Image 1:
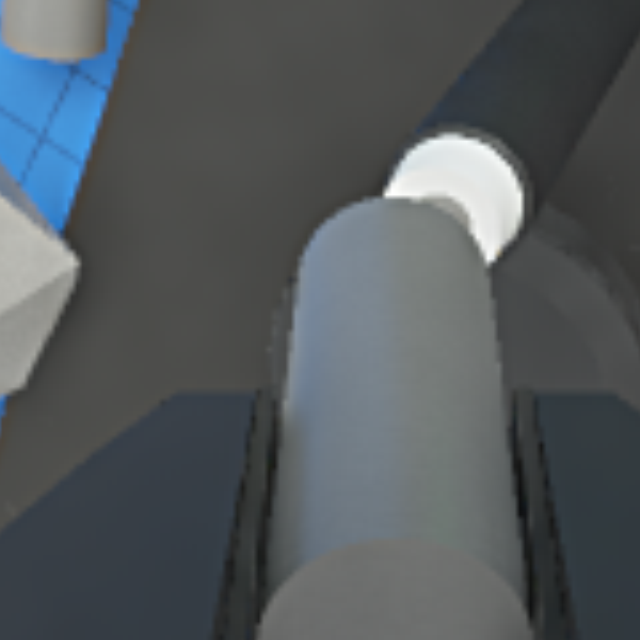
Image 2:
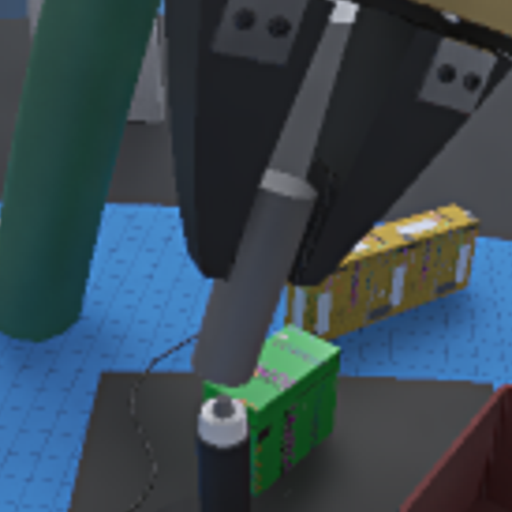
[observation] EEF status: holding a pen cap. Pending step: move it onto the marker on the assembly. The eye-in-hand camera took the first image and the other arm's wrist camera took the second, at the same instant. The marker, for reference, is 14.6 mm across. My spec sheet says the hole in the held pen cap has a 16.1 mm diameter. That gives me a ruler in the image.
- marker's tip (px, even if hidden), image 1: (426, 244)
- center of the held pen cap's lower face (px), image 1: (393, 284)
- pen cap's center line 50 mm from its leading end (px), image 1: (395, 587)
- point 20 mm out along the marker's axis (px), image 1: (367, 330)
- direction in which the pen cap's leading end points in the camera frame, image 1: [0.00, -0.47, 0.88]
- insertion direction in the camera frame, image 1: [0.29, -0.45, 0.84]
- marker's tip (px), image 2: (223, 398)
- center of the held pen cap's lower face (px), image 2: (221, 369)
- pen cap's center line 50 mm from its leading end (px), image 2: (273, 209)
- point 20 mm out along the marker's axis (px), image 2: (222, 342)
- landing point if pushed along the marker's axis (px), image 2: (221, 397)
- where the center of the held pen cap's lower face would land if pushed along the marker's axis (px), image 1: (423, 241)
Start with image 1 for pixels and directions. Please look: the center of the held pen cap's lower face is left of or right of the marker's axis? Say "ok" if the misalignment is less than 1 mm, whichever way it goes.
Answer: ok
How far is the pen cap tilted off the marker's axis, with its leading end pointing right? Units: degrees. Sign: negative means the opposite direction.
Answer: -17
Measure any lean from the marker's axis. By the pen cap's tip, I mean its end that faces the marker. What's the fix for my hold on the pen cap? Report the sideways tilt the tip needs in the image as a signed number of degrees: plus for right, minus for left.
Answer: 17°
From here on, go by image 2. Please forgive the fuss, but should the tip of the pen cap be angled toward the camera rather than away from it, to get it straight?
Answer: No
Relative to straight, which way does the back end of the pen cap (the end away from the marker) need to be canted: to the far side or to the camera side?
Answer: Camera side
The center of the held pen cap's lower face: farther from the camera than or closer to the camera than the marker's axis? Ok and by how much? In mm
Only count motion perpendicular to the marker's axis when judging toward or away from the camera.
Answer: farther, 0.2 mm
